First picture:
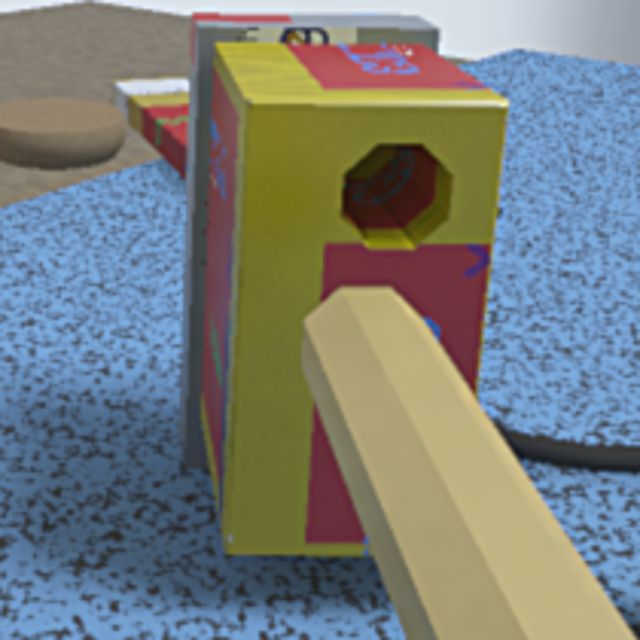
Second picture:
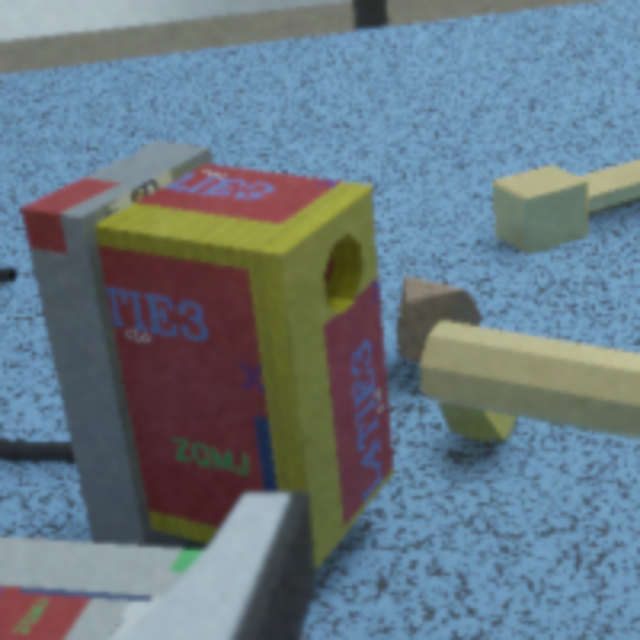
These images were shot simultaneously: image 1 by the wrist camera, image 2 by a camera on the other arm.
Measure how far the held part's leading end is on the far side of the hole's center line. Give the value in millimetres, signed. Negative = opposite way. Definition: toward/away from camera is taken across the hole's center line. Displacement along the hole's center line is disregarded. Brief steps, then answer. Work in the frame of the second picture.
The second picture: tip at [437, 360], hole at [344, 273]
The first picture: tip at [361, 342], hole at [396, 196]
Let g be the gap along the axis, d the offset away from the second picture's camera, and s the offset downward in the second picture
s ≈ 14.4 mm
In the second picture it looks 20.9 mm out along the axis: 0.88 g + 0.47 d - 0.02 s = 20.9
In the first picture it looks 11.7 mm out along the axis: 0.41 g + 0.86 d + 0.29 s = 11.7
Solving: g = 26.0 mm, d = -3.7 mm
Answer: -3.7
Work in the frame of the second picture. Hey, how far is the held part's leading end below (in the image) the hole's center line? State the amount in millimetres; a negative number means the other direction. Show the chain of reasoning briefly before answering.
Tip at [437, 360], hole at [344, 273]
Gap along the axis ≈ 25.8 mm
Pushed straight in, it lands at [323, 340]
Its miss has a component of 69.1 px toward the bottom of the picture
Scale that way ≈ 4.81 px/mm
Offset = 69.1 / 4.81 = 14.4 mm
Answer: 14.4
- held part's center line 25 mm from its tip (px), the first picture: [419, 453]
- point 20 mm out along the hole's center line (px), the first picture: [438, 247]
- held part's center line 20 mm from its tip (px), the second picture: [531, 377]
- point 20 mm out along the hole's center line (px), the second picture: [430, 287]
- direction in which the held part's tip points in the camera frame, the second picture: [-0.93, -0.13, 0.33]
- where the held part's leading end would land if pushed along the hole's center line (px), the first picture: [320, 263]
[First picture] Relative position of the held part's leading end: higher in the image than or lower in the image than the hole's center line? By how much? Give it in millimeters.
10.5 mm lower
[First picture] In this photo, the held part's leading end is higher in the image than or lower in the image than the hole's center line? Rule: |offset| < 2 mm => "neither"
lower
